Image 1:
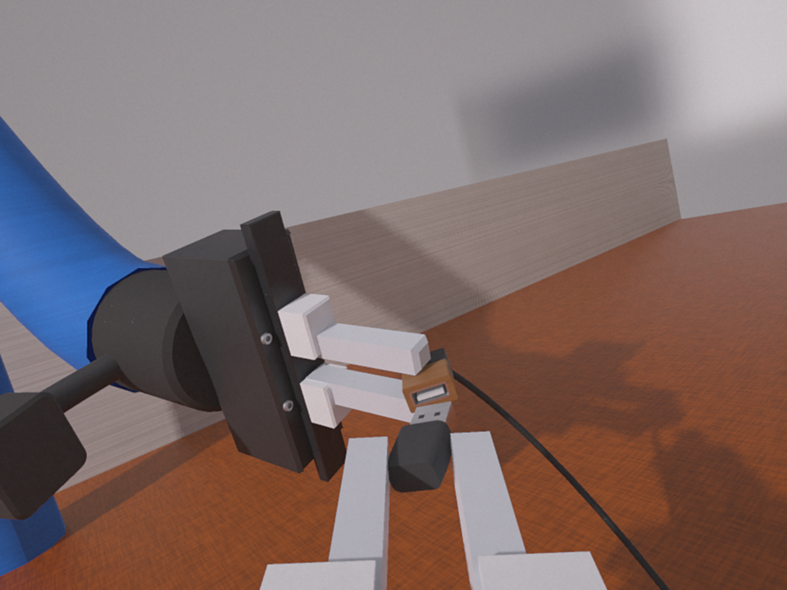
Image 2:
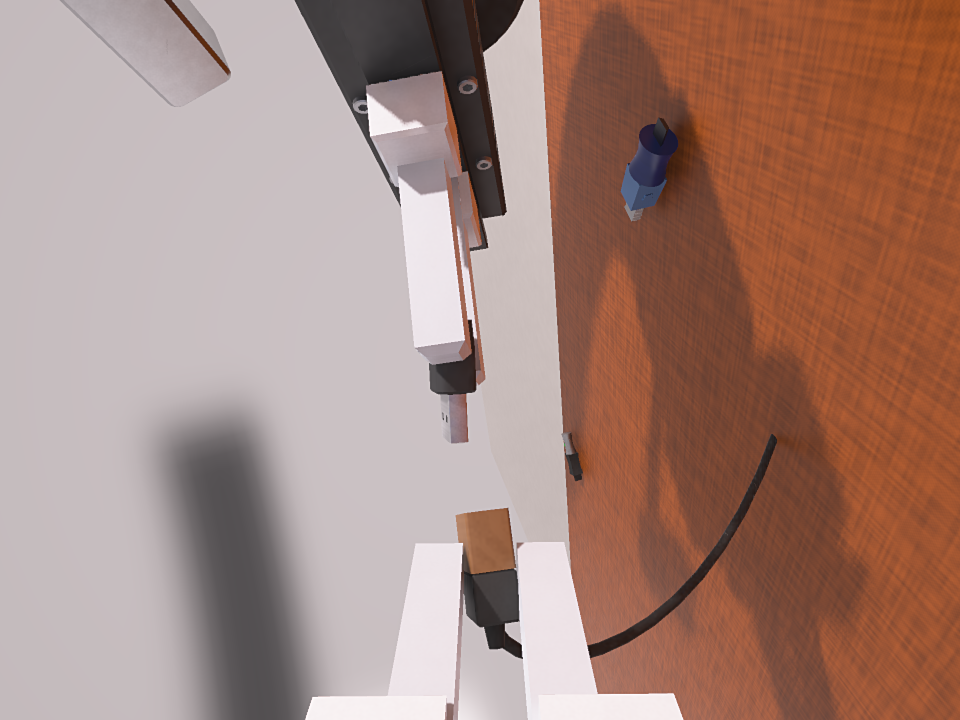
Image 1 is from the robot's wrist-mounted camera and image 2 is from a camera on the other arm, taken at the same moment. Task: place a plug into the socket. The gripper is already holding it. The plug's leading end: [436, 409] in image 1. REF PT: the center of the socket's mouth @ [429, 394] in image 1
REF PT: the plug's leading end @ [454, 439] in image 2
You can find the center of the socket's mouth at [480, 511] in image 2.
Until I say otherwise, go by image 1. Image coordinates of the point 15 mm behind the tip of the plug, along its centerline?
[425, 441]

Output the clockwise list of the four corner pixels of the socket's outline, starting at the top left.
[411, 393], [444, 383], [448, 394], [415, 405]

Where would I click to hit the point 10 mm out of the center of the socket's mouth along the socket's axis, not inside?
[431, 409]

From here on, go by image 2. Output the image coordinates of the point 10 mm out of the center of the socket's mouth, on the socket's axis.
[475, 469]

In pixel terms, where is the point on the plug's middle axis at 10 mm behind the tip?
[453, 399]

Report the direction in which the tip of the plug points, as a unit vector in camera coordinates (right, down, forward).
[0.04, 1.00, 0.04]

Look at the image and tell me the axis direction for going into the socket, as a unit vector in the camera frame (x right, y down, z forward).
[0.12, 0.96, -0.25]

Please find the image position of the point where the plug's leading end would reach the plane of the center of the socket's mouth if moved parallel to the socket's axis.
[463, 513]

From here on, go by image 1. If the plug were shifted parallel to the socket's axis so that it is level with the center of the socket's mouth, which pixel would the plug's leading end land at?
[432, 382]

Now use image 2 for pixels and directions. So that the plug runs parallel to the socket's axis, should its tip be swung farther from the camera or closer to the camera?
Closer

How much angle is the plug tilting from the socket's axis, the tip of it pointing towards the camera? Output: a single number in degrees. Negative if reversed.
-17

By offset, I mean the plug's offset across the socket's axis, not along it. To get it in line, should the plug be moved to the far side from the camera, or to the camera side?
To the camera side, 1.7 mm.

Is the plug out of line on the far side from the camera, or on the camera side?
On the far side from the camera, 1.7 mm.

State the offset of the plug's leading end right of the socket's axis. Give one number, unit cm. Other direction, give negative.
-0.42

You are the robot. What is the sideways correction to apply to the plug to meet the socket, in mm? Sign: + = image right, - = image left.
+4.2 mm

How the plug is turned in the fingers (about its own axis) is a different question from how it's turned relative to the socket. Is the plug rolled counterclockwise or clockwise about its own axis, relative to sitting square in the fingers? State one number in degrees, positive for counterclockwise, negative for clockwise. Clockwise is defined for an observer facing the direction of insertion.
20

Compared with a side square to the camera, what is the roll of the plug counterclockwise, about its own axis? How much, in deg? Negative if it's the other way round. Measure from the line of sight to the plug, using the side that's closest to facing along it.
10

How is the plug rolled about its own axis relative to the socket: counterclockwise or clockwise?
Counterclockwise

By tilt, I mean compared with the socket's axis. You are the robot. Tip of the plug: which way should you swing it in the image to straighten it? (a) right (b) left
a

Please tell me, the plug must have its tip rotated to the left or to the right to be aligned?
To the right.
